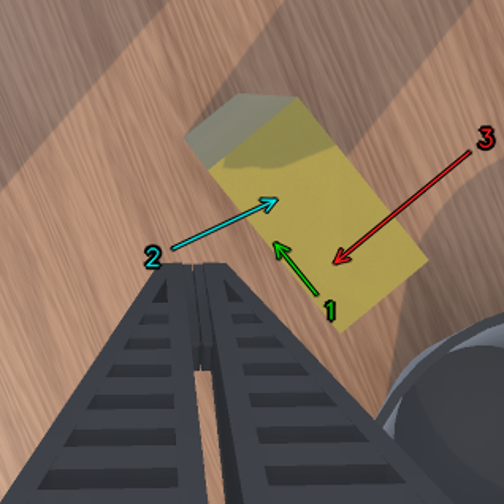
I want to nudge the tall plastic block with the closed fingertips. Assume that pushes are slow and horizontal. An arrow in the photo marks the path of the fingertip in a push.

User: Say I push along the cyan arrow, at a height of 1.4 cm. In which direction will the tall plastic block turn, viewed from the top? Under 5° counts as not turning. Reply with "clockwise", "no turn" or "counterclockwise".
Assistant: counterclockwise
